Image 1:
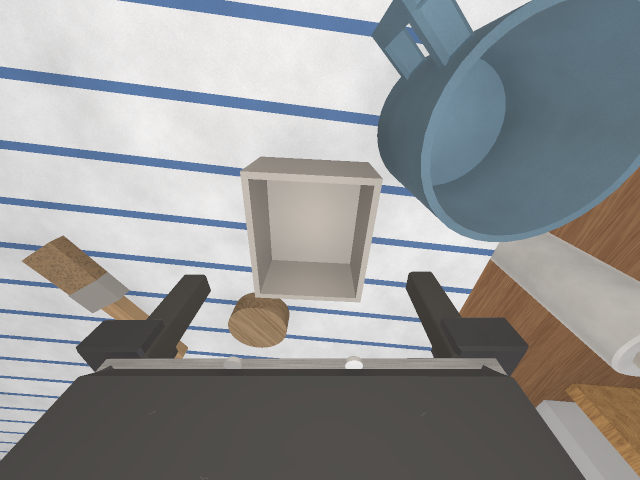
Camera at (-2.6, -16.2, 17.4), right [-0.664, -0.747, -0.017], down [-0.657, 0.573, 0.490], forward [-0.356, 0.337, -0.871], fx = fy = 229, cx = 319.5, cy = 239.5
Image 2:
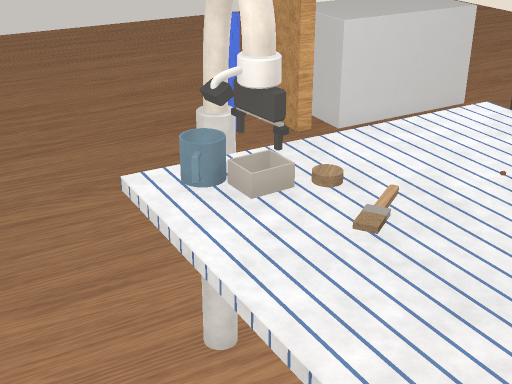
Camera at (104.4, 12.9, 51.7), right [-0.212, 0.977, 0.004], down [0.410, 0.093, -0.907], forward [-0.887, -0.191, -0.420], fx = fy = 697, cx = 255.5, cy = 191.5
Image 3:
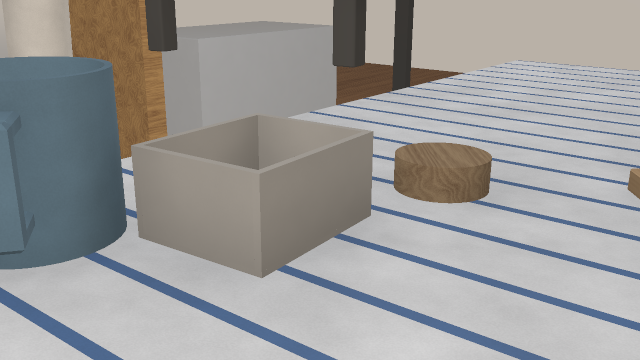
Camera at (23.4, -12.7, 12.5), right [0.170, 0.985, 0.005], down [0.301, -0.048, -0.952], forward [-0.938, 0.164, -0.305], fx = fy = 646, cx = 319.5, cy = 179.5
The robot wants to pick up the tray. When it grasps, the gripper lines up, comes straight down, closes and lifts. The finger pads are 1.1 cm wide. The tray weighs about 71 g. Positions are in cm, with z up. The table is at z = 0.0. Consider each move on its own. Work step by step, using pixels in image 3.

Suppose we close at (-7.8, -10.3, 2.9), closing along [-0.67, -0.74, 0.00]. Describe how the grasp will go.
Open fingertips: (189, 158) and (342, 189)
Their height above the table: 2.9 cm
Way in: clear.
The fingers overlap it by 1.8 cm from their tips.
Width at the pads: 7.8 cm
Once gripped, the pads press on it head-on.
Weight: about 71 g
Center of mass: (259, 192), 0.2 cm horizontally from the middle of where it's gripped
The pads can hold that.
Answer: It's held firmly, and lifts cleanly.

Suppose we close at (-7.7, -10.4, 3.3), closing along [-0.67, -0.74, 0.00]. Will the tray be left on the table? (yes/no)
Open fingertips: (188, 150) and (341, 180)
Their height above the table: 3.3 cm
Way in: clear.
The fingers overlap it by 1.3 cm from their tips.
Width at the pads: 7.8 cm
Once gripped, the pads press on it head-on.
Weight: about 71 g
Center of mass: (259, 192), 0.2 cm horizontally from the middle of where it's gripped
The pads can hold that.
Answer: no

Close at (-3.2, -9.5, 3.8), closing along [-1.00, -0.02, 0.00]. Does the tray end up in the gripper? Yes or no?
Open fingertips: (274, 153) and (307, 221)
Their height above the table: 3.8 cm
Way in: clear.
The fingers overlap it by 0.9 cm from their tips.
Width at the pads: 1.4 cm
Once gripped, the pads press on it head-on.
Weight: about 71 g
Center of mass: (259, 192), 4.5 cm horizontally from the middle of where it's gripped
The pads can hold that.
Answer: Yes

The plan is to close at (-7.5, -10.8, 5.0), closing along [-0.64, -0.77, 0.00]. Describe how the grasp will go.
Open fingertips: (176, 122) and (336, 146)
Their height above the table: 5.0 cm
Way in: clear.
Between the pads: nothing. They close 0.3 cm short of it.
Answer: The fingers miss it, and close on air.

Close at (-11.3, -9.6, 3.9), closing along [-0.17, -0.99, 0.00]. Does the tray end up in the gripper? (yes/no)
Open fingertips: (180, 135) and (354, 136)
Their height above the table: 3.9 cm
Way in: clear.
The fingers overlap it by 0.8 cm from their tips.
They meet a corner or a slope.
That's too steep for friction to hold.
Answer: no

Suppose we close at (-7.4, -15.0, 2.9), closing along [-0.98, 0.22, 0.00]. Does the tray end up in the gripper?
Open fingertips: (133, 213) and (189, 152)
Their height above the table: 2.9 cm
Way in: clear.
The fingers overlap it by 1.8 cm from their tips.
They meet a corner or a slope.
That's too steep for friction to hold.
Answer: No.

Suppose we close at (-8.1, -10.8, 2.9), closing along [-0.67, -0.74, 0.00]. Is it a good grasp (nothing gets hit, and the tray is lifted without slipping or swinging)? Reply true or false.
Open fingertips: (181, 156) and (331, 186)
Their height above the table: 2.9 cm
Way in: clear.
The fingers overlap it by 1.8 cm from their tips.
Width at the pads: 7.8 cm
Once gripped, the pads press on it head-on.
Weight: about 71 g
Center of mass: (259, 192), 0.1 cm horizontally from the middle of where it's gripped
The pads can hold that.
Answer: true

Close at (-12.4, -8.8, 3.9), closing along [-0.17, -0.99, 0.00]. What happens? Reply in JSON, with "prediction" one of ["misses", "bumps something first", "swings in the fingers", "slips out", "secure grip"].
Open fingertips: (196, 130) and (364, 131)
Their height above the table: 3.9 cm
Way in: clear.
The fingers overlap it by 0.8 cm from their tips.
They meet a corner or a slope.
That's too steep for friction to hold.
Answer: {"prediction": "slips out"}
